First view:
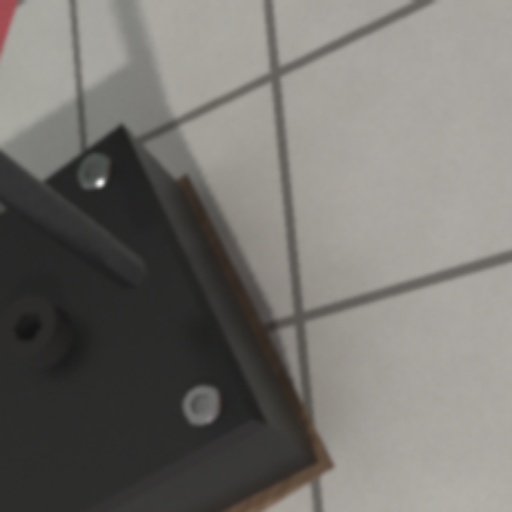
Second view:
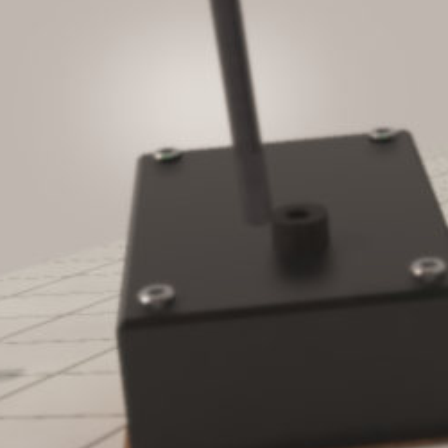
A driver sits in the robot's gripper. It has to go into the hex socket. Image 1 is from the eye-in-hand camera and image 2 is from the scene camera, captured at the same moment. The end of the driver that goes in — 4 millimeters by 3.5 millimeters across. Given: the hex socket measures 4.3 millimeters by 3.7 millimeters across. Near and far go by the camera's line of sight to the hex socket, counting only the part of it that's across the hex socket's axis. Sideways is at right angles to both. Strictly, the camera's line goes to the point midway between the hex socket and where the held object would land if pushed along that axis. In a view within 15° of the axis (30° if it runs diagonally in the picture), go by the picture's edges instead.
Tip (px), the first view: (132, 274)
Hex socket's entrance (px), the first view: (26, 325)
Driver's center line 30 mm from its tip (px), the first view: (3, 179)
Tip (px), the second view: (259, 221)
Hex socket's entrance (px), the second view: (298, 213)
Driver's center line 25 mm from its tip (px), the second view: (231, 39)
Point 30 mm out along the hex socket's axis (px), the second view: (281, 10)
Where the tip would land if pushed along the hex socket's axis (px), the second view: (262, 261)
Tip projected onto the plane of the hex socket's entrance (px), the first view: (152, 291)
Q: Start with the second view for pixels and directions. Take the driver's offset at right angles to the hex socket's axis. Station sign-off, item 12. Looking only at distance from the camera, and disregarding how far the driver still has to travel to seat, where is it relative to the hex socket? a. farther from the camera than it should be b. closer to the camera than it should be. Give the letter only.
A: b
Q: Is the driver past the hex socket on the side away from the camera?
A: No
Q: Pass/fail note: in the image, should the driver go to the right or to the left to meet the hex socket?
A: To the right
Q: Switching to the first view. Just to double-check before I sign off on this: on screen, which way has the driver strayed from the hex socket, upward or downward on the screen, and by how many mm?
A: Upward, 12.3 mm
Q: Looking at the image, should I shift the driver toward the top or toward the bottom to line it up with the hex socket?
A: Shift it toward the bottom of the image.
